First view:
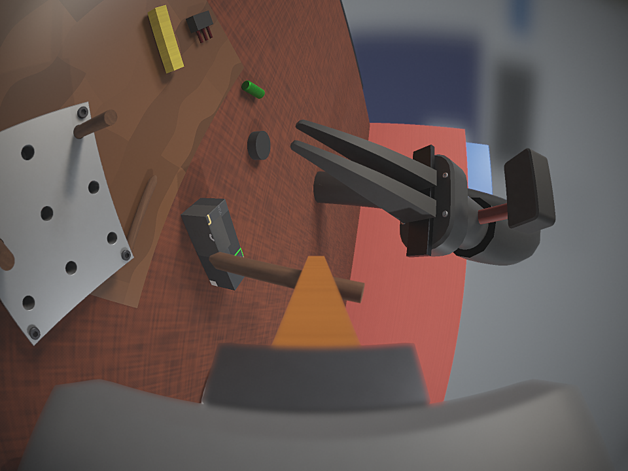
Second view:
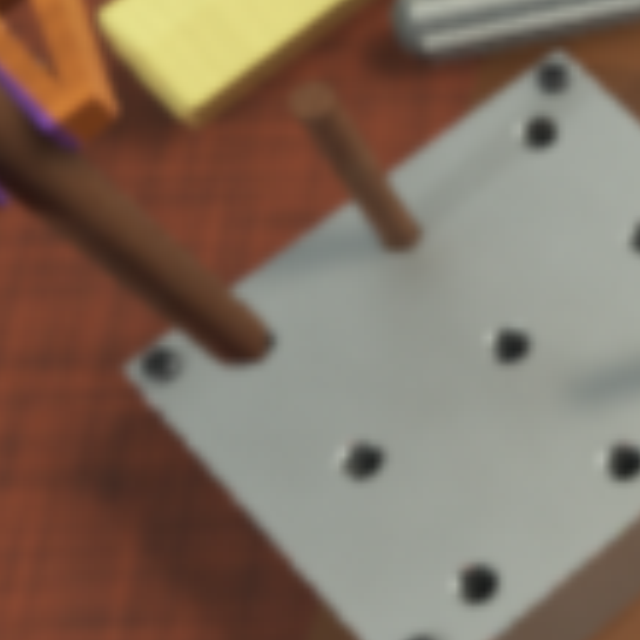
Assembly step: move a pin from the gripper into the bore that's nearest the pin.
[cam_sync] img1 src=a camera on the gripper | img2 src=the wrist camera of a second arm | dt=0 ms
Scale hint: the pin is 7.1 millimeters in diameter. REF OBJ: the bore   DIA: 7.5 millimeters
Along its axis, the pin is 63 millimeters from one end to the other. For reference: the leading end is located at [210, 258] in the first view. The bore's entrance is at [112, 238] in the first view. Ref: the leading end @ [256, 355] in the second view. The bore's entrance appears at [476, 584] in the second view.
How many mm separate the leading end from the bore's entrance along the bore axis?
81.3 mm
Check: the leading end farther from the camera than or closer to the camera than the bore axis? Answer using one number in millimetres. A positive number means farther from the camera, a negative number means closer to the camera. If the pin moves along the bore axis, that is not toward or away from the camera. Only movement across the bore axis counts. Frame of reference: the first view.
+1.2
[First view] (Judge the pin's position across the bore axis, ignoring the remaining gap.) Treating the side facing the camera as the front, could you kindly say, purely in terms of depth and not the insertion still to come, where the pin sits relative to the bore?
Behind it
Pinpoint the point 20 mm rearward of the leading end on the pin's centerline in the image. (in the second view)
[159, 272]
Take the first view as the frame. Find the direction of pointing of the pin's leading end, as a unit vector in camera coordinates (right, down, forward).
[-0.95, -0.16, 0.27]
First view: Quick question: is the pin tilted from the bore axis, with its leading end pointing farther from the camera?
No
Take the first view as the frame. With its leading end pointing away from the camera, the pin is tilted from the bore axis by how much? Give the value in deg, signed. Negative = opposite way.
-3.0
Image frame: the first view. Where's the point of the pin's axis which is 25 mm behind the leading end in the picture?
[263, 271]
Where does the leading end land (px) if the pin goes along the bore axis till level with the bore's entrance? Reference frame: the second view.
[477, 590]
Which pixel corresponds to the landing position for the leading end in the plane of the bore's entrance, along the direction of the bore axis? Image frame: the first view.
[113, 238]
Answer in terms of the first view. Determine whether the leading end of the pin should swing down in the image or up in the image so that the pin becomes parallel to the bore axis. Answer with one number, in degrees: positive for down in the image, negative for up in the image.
+3.1
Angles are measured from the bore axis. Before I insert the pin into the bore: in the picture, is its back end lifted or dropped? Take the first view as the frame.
Dropped
